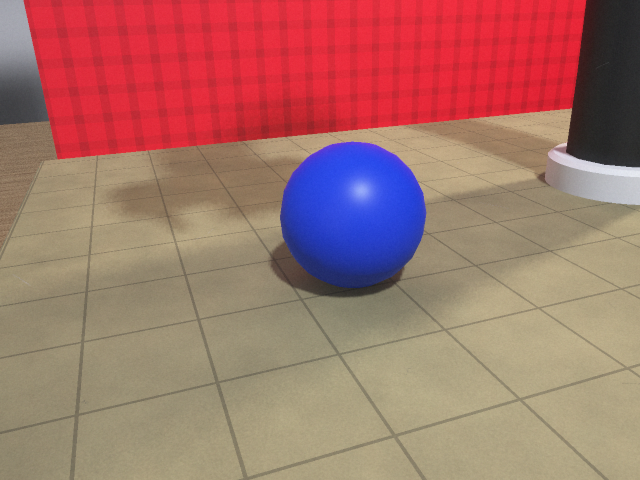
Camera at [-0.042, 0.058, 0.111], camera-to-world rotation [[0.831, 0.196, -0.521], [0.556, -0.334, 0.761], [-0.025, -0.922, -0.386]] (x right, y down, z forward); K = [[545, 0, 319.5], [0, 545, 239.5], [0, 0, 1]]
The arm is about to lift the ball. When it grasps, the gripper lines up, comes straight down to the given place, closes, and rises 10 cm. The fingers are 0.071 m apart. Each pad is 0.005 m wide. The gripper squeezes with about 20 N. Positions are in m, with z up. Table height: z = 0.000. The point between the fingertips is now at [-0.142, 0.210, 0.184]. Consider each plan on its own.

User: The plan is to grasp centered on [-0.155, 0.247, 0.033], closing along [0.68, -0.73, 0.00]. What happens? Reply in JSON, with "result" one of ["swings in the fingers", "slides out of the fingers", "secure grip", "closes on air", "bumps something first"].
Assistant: {"result": "secure grip"}

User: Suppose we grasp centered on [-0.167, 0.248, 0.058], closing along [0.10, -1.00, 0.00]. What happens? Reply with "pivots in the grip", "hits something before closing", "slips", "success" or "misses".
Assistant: slips

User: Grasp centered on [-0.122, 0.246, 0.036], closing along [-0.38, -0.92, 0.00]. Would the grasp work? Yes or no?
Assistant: No

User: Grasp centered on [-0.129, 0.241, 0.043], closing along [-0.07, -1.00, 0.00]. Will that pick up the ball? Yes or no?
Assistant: No

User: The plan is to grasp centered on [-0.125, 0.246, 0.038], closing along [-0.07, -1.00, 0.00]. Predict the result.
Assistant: A finger catches its edge, and pushes it aside.

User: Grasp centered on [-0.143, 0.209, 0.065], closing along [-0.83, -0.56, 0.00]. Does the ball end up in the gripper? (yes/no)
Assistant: no

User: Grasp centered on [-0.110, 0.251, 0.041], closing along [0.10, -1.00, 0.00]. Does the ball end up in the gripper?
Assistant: No

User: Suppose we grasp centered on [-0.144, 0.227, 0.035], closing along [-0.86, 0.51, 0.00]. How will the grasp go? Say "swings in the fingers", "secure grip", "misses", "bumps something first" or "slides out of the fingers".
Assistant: bumps something first

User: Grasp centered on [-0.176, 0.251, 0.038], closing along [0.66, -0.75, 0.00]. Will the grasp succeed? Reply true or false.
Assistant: false

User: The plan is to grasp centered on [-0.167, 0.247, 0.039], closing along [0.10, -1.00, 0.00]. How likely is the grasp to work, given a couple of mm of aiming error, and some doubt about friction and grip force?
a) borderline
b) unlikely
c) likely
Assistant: a
